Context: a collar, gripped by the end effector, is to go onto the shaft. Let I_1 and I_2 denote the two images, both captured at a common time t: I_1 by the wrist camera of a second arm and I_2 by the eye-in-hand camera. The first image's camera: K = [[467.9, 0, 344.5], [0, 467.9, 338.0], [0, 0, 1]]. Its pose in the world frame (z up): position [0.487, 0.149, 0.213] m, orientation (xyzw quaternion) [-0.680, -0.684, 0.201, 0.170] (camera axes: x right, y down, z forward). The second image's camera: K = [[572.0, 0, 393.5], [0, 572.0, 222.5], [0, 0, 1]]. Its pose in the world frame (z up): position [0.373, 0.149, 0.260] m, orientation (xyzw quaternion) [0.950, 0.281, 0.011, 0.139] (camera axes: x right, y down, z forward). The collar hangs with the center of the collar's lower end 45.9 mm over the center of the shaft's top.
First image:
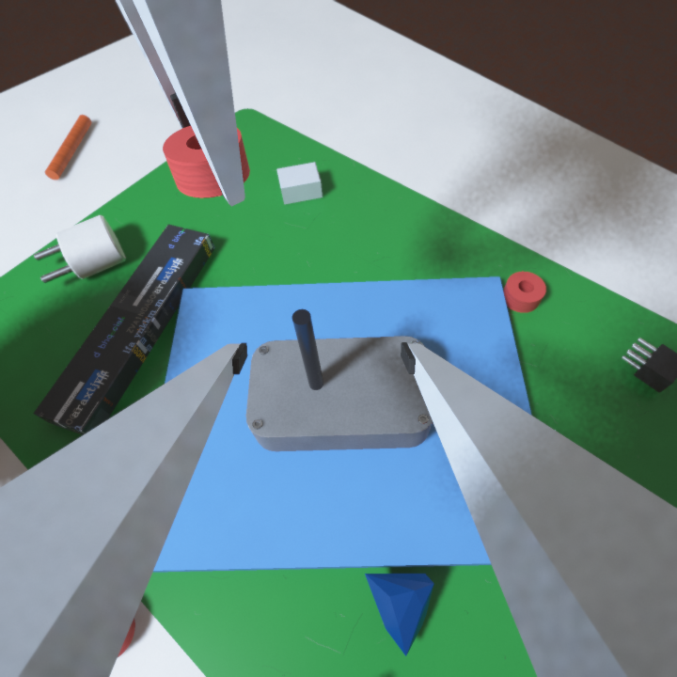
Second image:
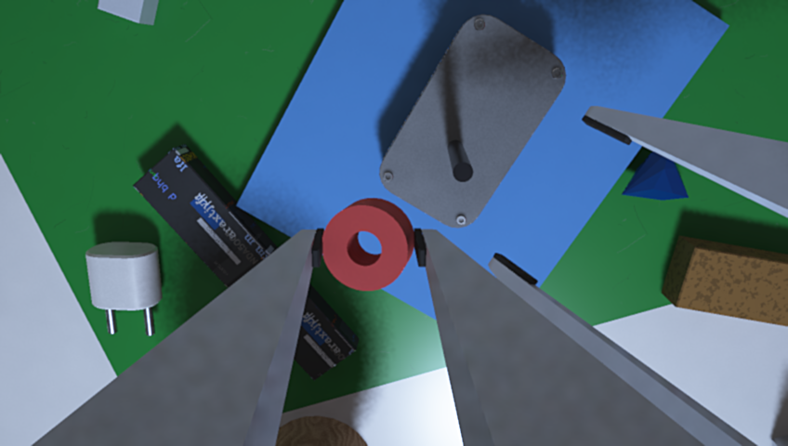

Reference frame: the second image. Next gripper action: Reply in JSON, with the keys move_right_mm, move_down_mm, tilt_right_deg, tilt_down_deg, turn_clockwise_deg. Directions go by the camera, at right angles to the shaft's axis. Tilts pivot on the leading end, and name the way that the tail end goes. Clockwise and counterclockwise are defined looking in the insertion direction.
{"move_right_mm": 23.9, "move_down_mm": -7.9, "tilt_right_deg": 8, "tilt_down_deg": 3, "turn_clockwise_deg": 0}
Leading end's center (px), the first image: (213, 176)
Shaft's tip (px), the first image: (301, 316)
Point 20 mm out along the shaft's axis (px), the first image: (293, 280)
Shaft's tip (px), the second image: (463, 172)
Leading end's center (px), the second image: (374, 238)
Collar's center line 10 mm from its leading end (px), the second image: (364, 248)
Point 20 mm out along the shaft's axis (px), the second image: (467, 185)
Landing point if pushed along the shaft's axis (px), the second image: (387, 195)
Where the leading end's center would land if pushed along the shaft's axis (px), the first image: (249, 280)
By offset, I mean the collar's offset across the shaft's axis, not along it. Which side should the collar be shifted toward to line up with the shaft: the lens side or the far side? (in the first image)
the lens side
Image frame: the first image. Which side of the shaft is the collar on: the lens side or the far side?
the far side
